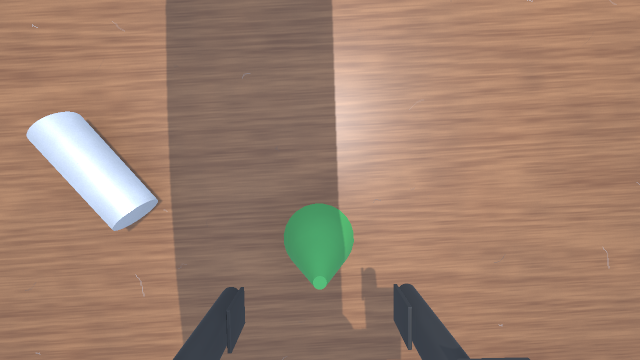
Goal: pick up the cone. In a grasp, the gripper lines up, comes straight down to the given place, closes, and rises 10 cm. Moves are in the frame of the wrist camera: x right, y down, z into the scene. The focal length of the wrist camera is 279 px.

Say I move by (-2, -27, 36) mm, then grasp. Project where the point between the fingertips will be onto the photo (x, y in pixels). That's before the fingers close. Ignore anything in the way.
(316, 228)

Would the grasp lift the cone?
No.

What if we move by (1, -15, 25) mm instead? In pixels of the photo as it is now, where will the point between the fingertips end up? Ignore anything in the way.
(322, 254)

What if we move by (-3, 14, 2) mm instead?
(312, 330)

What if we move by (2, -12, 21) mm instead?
(323, 262)

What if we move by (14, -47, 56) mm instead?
(341, 191)
